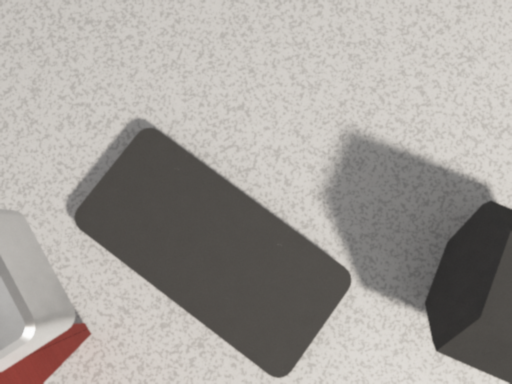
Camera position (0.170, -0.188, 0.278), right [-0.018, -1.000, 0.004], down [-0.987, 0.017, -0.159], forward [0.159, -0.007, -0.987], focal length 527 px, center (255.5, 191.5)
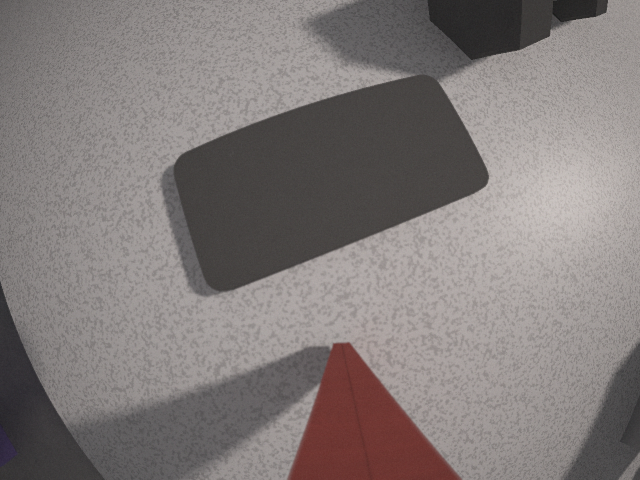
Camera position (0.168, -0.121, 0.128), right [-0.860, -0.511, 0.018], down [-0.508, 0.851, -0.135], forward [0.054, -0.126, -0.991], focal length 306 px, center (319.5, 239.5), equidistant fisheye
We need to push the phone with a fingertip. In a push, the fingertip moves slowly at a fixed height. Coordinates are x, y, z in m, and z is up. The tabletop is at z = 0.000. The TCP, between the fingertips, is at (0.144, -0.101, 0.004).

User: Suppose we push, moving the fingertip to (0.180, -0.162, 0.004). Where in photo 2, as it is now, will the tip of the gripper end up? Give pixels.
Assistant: (340, 184)

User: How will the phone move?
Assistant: It slides along with almost no turn.
